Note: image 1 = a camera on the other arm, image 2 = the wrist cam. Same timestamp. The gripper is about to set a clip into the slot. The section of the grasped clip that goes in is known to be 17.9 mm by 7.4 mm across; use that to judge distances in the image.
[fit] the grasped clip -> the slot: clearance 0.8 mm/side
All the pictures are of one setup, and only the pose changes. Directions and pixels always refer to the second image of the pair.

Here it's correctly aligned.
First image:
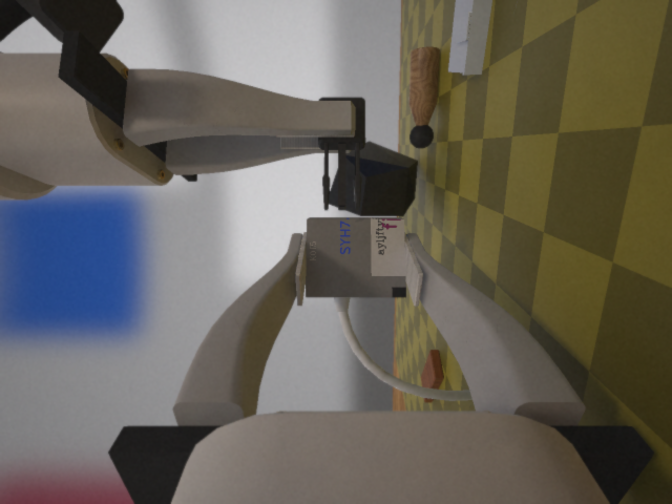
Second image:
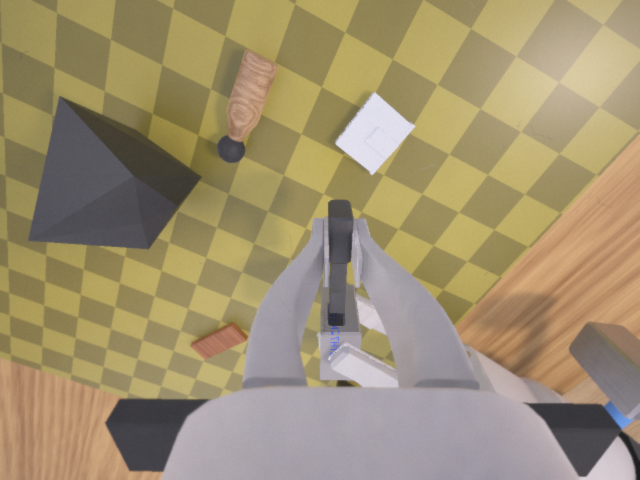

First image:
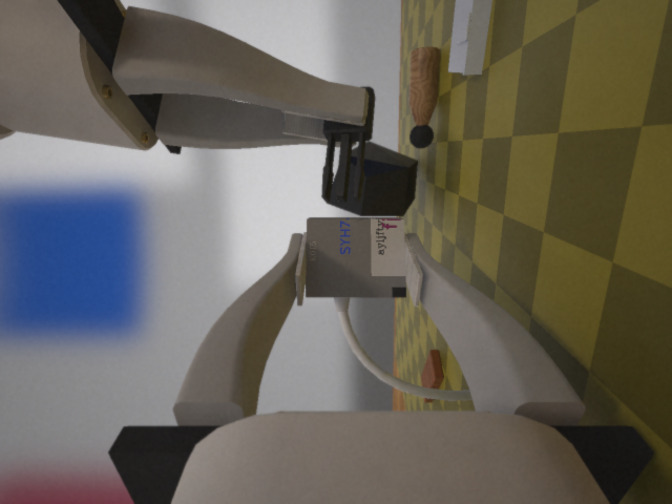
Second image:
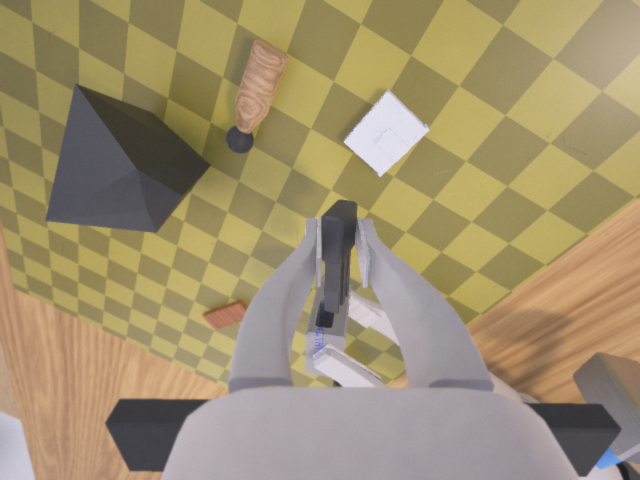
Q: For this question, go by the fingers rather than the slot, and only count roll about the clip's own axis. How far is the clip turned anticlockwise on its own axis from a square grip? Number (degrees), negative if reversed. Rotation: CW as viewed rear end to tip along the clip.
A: -22

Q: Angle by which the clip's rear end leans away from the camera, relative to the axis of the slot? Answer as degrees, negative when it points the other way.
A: 6

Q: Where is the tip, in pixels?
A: (336, 302)

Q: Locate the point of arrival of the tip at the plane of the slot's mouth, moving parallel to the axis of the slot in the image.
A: (335, 315)

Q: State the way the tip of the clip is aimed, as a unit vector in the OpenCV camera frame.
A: [-0.01, 0.88, 0.48]
